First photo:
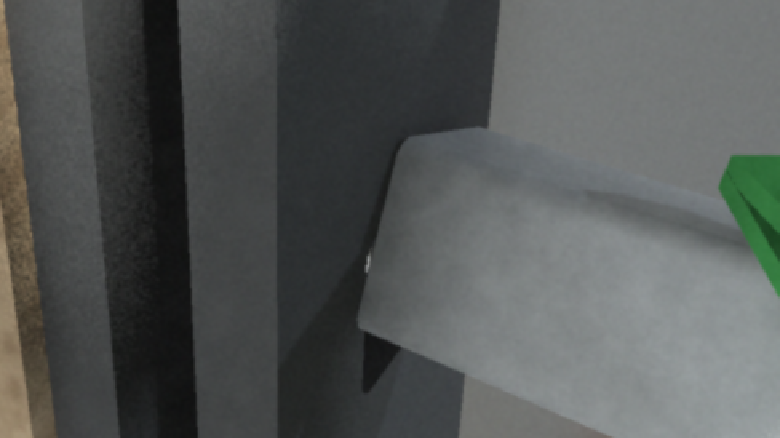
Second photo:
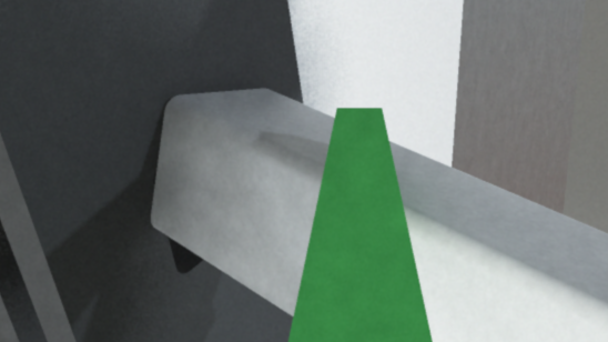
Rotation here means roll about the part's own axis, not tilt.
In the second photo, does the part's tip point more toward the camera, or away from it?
Away
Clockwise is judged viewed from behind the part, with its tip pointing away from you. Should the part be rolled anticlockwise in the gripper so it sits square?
Yes
